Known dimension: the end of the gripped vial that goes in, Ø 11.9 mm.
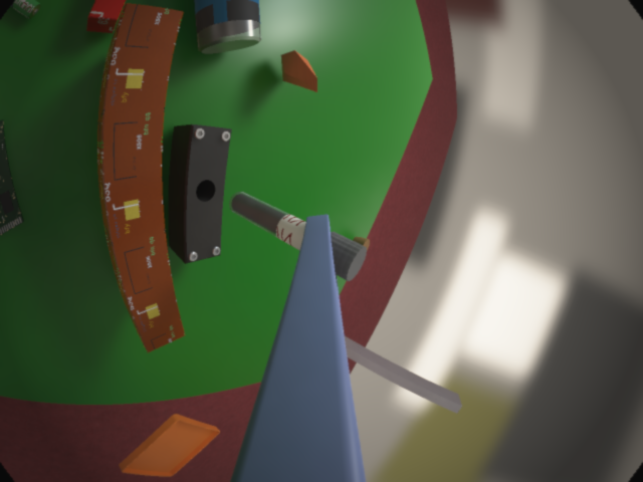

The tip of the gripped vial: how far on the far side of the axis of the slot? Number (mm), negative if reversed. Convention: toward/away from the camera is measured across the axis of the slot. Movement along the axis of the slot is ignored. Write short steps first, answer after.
Tip at (237, 201), slot at (205, 190)
Gap along the axis ≈ 37.9 mm
Pushed straight in, it lands at (206, 188)
Its miss has a component of 0.6 px towards the camera
Scale that way ≈ 1.27 px/mm
Offset = 0.6 / 1.27 = 0.5 mm
Answer: -0.5

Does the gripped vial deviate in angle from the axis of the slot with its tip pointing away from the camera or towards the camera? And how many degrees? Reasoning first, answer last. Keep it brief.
If it were straight, the gripped vial would be seen about 37° from end-on
It's seen about 42° from end-on
Its rear end leans 42 - 37 = 5° away from the camera, so its tip points towards the camera
Answer: 5 deg towards

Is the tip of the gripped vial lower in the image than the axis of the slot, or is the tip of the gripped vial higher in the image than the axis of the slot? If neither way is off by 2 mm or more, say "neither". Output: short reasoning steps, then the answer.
Tip at (237, 201), slot at (205, 190)
Gap along the axis ≈ 37.9 mm
Pushed straight in, it lands at (206, 188)
Its miss has a component of 2.0 px up in the image
Scale that way ≈ 1.53 px/mm
Offset = 2.0 / 1.53 = 1.3 mm
Answer: neither

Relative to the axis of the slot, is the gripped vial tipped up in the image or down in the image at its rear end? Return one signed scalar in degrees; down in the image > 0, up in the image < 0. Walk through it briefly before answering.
Tip at (237, 201)
50 mm back along its center line: (308, 239)
If it were straight, that would be at (306, 230)
The difference has a component of 7.3 px down in the image
At about 2.4 px/mm, that's 7.3 / 2.4 = 3.0 mm
Its rear end leans asin(3.0 / 50) = 3° that way, so its tip points up in the image
Answer: 3

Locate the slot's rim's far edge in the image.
(214, 194)

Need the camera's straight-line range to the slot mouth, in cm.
16.6 cm

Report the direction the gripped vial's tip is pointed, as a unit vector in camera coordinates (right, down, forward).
[-0.80, -0.41, 0.43]

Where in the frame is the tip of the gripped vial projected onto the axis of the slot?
(237, 204)
